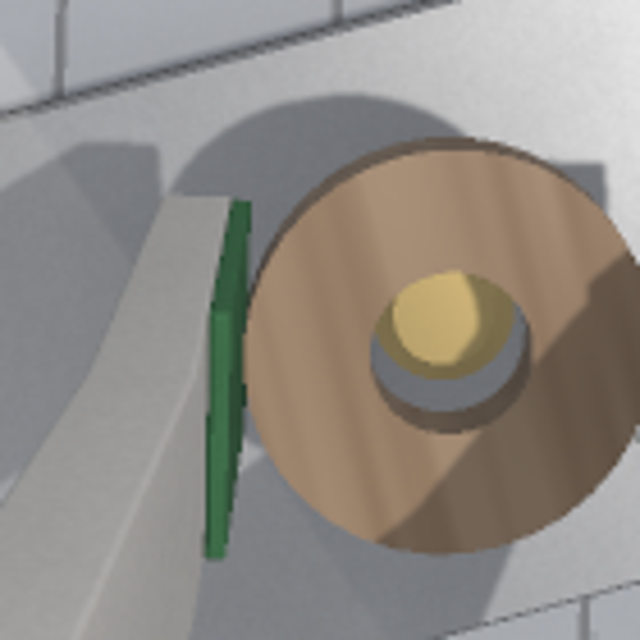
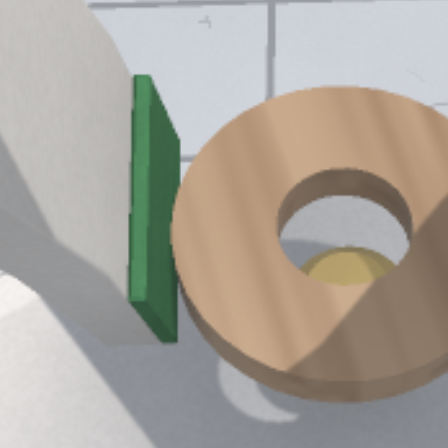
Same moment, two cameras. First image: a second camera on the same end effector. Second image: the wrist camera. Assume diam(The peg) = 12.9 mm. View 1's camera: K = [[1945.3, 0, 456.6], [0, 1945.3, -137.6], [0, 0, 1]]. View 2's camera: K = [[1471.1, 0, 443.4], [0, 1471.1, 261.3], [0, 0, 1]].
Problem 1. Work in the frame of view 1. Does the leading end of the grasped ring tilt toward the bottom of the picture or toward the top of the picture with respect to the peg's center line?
Up

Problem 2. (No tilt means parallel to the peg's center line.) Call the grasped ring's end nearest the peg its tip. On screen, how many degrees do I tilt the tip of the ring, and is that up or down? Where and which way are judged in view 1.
3°, down

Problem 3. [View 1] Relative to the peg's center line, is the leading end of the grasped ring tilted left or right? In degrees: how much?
Left, 4°

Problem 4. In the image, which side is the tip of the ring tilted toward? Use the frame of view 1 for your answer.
Left

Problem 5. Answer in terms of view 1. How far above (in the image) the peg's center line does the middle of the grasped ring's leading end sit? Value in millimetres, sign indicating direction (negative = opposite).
0.1

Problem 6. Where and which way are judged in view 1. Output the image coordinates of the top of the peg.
x=443, y=314

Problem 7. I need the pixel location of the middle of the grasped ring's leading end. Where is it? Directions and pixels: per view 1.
x=445, y=333

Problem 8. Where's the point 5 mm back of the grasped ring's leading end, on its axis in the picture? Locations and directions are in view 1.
x=451, y=352

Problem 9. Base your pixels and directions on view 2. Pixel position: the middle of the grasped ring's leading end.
x=343, y=251

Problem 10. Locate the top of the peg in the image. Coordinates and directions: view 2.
x=347, y=286

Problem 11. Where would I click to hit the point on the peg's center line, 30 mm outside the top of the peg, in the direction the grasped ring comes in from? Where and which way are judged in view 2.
x=330, y=112

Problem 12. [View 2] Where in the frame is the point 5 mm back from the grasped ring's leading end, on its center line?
x=344, y=227

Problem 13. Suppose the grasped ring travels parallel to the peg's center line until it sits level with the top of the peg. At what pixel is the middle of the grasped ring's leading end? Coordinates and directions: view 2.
x=347, y=286

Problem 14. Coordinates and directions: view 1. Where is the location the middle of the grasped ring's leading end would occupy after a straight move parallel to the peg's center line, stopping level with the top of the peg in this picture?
x=443, y=313
